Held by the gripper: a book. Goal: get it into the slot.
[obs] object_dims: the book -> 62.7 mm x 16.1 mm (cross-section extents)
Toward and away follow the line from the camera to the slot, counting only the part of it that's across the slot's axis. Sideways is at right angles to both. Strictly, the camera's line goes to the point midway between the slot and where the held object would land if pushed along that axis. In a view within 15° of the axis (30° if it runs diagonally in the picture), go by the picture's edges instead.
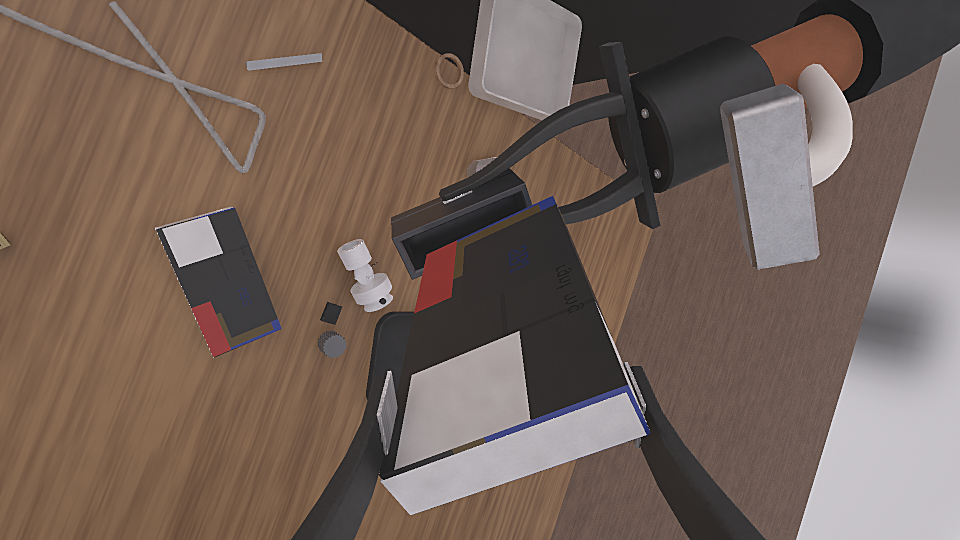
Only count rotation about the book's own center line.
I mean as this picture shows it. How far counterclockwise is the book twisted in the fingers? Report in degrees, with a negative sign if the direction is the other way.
24
